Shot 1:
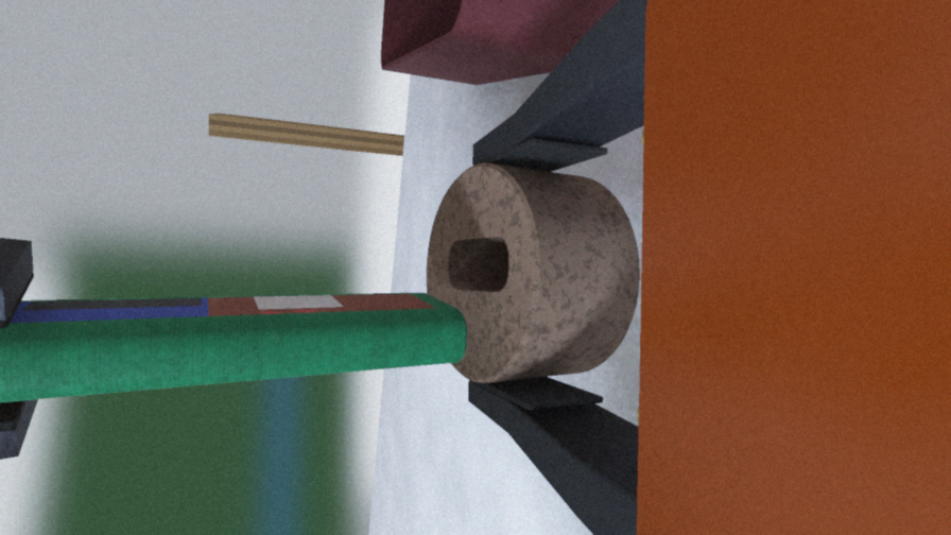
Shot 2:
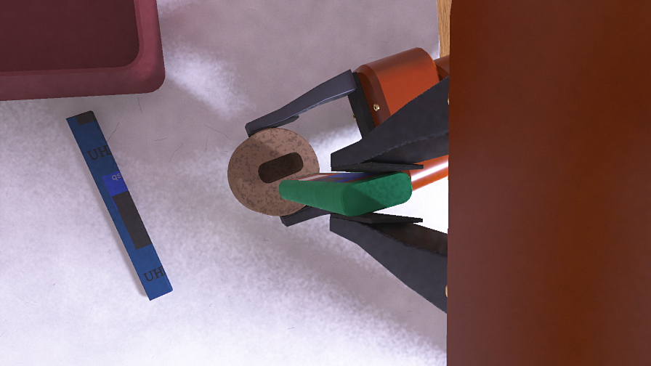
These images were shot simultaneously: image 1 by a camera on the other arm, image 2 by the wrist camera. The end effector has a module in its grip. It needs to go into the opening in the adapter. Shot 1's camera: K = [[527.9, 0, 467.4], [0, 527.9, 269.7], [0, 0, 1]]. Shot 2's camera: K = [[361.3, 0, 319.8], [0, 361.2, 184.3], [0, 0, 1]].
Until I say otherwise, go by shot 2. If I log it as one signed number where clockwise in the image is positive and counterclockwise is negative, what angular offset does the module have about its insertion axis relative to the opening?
8°
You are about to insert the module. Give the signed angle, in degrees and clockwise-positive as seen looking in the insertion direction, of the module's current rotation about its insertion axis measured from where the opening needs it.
+8°
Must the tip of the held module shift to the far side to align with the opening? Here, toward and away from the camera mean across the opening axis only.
No
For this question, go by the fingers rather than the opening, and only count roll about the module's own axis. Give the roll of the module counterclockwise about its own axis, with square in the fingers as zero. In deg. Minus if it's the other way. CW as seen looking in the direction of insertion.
15
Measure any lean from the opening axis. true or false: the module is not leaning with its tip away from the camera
false
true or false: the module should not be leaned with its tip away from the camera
true
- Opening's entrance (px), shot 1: x=475, y=264
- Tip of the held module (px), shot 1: x=440, y=324
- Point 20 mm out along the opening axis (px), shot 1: x=402, y=262
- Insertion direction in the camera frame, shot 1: [0.87, 0.02, 0.50]
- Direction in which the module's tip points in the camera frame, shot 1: [0.89, 0.00, 0.45]
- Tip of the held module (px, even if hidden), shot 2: x=301, y=186
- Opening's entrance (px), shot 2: x=281, y=167
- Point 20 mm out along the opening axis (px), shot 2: x=290, y=165
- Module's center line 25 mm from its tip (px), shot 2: x=314, y=187
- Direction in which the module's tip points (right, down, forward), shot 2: [-0.33, -0.03, 0.94]
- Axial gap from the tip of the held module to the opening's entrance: 12 mm
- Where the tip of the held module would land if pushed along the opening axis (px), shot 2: x=295, y=186
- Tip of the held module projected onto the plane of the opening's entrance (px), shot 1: x=483, y=323
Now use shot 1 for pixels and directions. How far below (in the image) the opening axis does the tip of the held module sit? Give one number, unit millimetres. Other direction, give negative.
15
